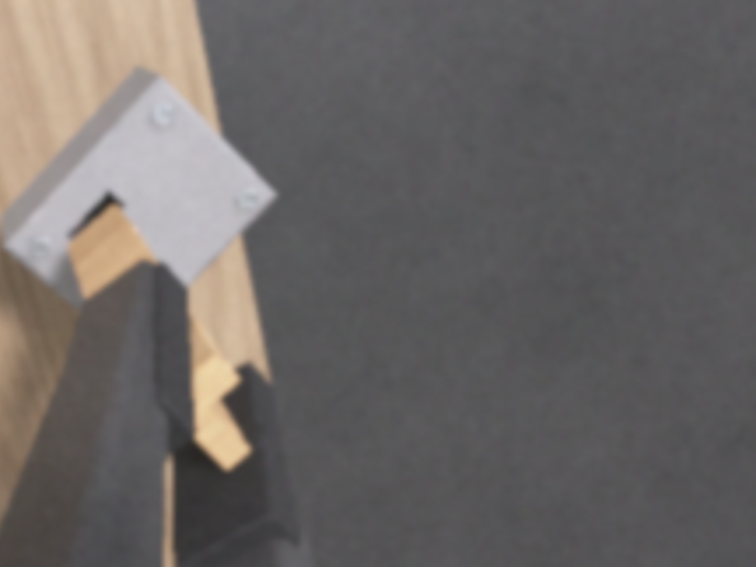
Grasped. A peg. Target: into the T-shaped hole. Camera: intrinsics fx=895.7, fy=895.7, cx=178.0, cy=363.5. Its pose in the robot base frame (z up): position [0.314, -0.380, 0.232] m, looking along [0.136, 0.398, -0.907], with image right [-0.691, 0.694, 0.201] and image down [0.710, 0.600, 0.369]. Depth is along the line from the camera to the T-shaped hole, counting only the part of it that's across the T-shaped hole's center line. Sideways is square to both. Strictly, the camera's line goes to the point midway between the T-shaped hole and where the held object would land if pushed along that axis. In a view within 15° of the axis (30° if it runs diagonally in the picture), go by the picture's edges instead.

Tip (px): [112, 248]
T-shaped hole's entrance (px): [110, 234]
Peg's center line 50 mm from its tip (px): [151, 322]
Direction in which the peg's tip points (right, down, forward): [-0.20, -0.37, 0.91]

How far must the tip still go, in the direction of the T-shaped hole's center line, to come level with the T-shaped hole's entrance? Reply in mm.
Can't tell exactly at this size: roughly 2 to 23 mm. A closer look would help.
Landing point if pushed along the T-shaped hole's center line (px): [107, 239]
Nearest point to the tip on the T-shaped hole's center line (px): [115, 243]

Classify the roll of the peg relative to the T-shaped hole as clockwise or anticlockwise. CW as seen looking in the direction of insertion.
Clockwise

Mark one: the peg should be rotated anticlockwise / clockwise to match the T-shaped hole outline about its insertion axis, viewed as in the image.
anticlockwise

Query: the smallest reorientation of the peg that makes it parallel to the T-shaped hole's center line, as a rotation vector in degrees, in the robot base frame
[0, 0, 0]

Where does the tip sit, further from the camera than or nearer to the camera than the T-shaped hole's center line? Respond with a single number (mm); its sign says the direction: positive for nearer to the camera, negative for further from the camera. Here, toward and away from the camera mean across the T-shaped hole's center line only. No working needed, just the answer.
-0.6

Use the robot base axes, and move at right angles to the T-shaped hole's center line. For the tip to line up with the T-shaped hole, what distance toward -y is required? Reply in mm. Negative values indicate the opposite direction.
0.2

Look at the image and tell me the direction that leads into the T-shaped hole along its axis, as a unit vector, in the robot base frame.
[0.00, 0.00, -1.00]

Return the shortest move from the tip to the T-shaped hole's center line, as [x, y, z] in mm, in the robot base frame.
[-1.3, -0.2, 0.0]
